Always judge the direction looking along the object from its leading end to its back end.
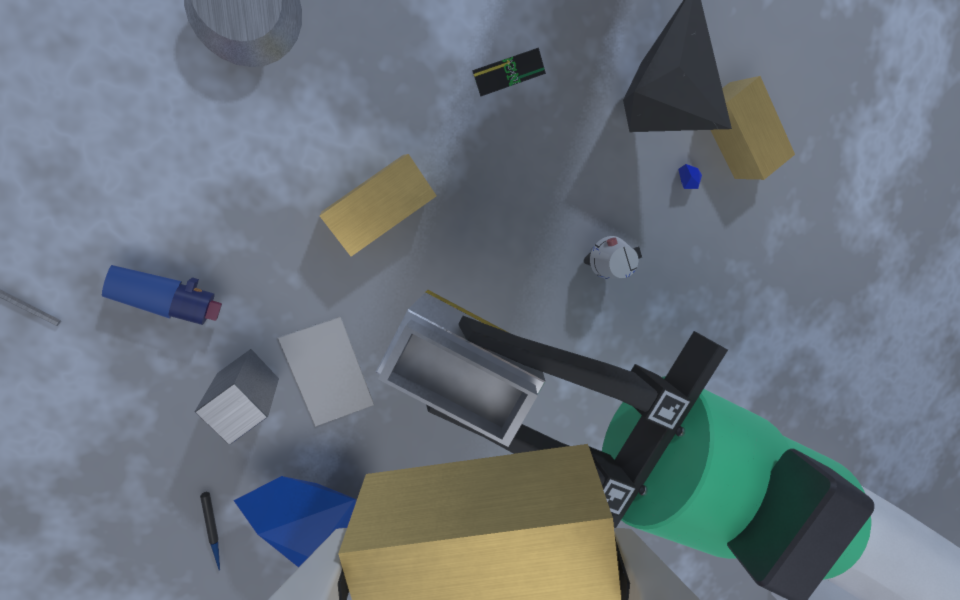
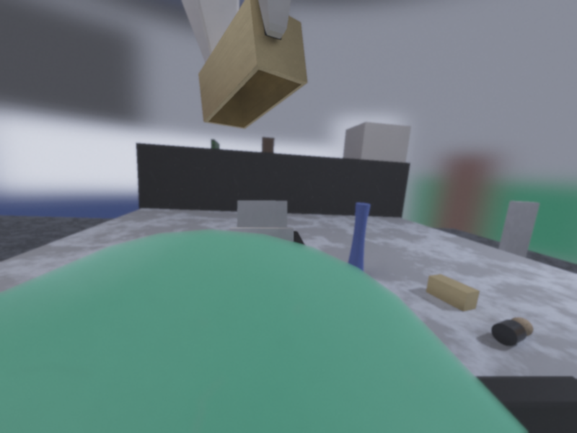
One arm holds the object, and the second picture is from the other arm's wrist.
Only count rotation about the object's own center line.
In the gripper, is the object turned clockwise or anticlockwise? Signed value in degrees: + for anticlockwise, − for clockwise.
-9
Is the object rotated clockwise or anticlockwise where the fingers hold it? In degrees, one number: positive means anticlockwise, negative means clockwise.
-9
